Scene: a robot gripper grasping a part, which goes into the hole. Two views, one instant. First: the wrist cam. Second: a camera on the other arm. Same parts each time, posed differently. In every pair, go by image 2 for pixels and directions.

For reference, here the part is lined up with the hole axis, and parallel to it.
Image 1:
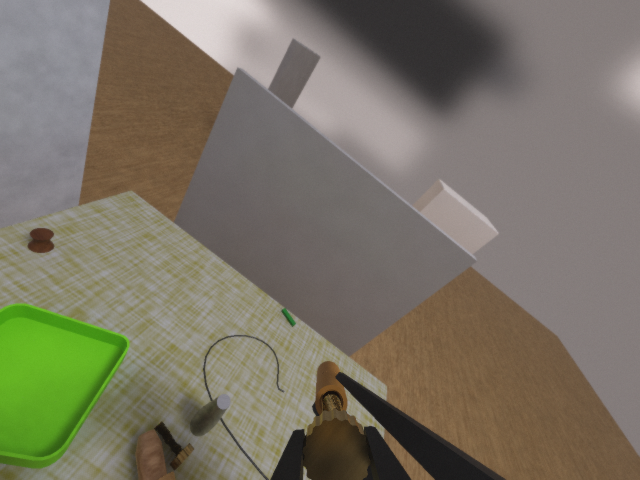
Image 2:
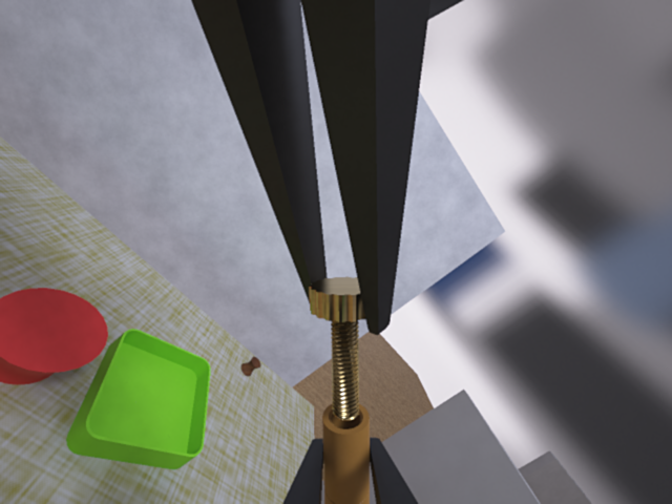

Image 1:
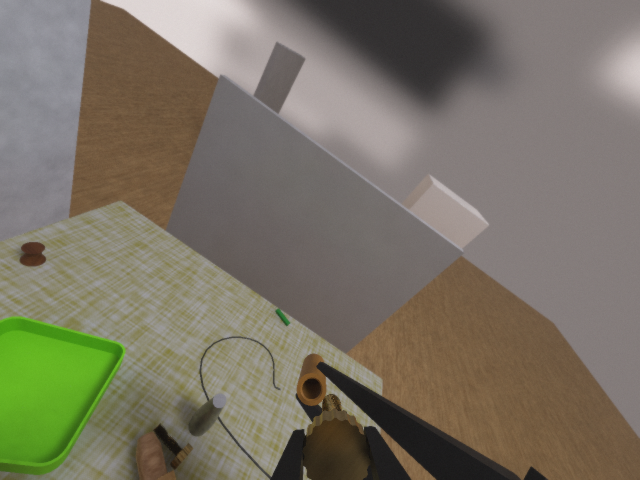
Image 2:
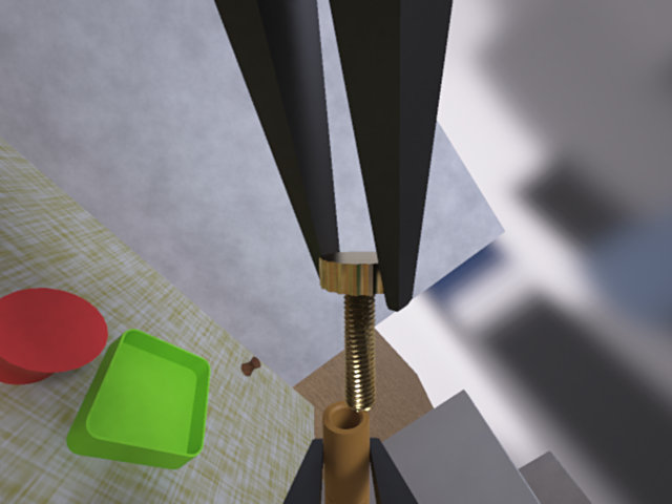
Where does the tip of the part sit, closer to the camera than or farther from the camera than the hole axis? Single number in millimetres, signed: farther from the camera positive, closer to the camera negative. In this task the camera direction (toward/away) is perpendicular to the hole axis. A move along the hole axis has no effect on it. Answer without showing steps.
-10.1
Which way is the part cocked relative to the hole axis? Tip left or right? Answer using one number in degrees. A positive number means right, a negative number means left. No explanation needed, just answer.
0

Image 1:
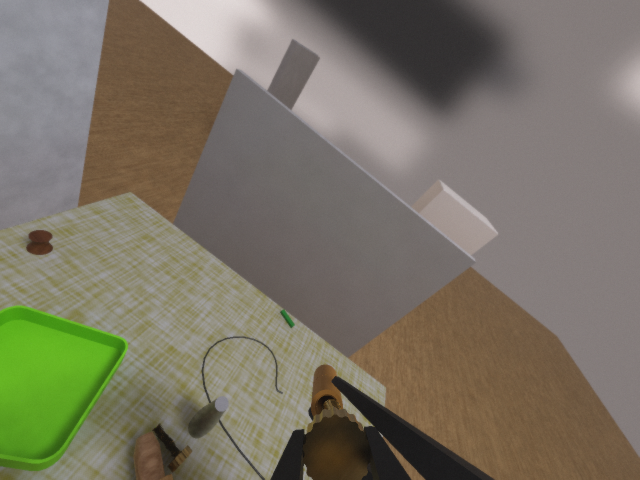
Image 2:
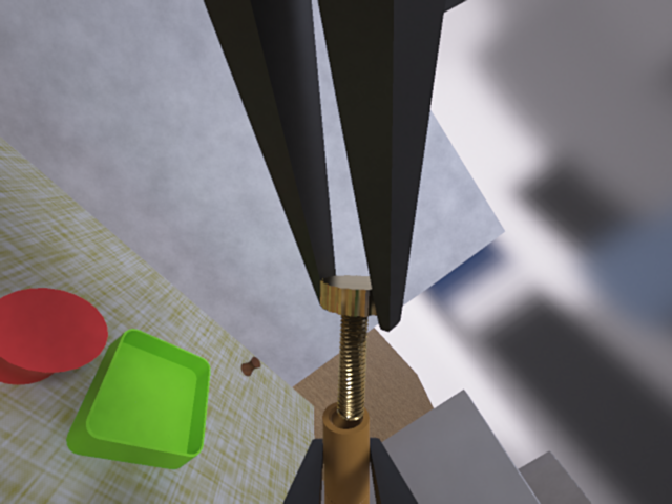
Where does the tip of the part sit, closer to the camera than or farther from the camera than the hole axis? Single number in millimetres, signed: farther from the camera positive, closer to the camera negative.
-1.5
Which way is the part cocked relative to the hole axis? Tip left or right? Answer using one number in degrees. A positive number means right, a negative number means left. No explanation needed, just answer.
-3
